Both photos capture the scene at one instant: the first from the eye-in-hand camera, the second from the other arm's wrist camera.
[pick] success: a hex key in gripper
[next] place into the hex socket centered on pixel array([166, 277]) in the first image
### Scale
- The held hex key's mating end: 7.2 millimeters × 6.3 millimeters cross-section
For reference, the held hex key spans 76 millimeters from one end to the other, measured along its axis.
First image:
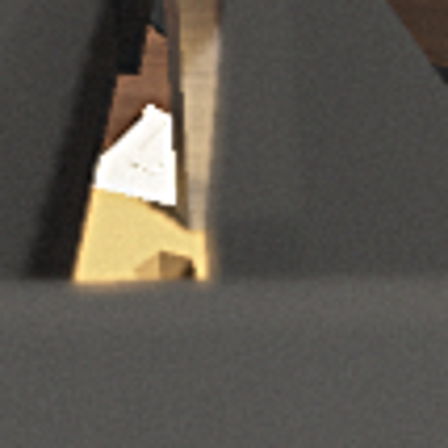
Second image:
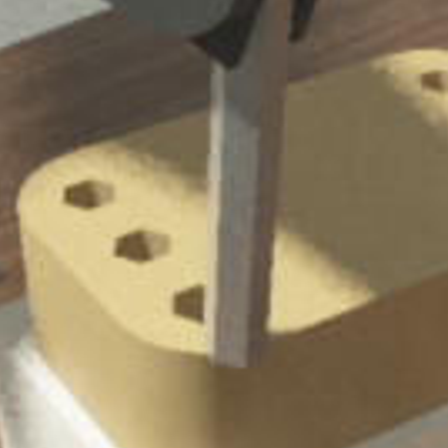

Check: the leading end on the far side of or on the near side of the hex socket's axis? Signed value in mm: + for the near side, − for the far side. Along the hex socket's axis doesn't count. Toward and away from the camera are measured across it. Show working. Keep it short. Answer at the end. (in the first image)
The first image: leading end at (207, 212), hex socket at (166, 277)
The second image: leading end at (235, 351), hex socket at (200, 303)
Let g be the gap along the axis, d the offset away from the first image's camera, and s the offset to the right in the first image
s ≈ 4.4 mm
In the first image it looks 7.2 mm out along the axis: 0.63 g + 0.77 d - 0.02 s = 7.2
In the second image it looks -5.5 mm out along the axis: 0.79 g - 0.41 d - 0.44 s = -5.5
Solving: g = 0.3 mm, d = 9.2 mm
Answer: -9.2

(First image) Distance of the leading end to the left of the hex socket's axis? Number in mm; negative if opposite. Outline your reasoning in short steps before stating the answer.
Leading end at (207, 212), hex socket at (166, 277)
Gap along the axis ≈ 0.3 mm
Pushed straight in, it lands at (207, 213)
Its miss has a component of 39.0 px right
Scale that way ≈ 8.79 px/mm
Offset = 39.0 / 8.79 = 4.4 mm
Answer: -4.4

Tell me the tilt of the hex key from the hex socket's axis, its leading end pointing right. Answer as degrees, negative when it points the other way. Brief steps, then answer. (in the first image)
Leading end at (207, 212)
30 mm back along its center line: (198, 14)
If it were straight, that would be at (213, 16)
The difference has a component of 14.6 px left
At about 9.48 px/mm, that's 14.6 / 9.48 = 1.5 mm
Its tail end leans asin(1.5 / 30) = 3° that way, so its leading end points right
Answer: +3

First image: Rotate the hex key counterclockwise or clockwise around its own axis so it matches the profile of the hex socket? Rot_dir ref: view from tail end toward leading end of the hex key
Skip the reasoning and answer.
Clockwise
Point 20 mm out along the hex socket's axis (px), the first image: (168, 149)
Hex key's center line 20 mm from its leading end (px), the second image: (242, 197)
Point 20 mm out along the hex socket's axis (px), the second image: (197, 156)
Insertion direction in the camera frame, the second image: [-0.04, 0.67, 0.74]
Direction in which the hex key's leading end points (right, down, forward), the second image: [-0.08, 0.69, 0.72]
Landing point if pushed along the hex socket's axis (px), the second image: (235, 354)
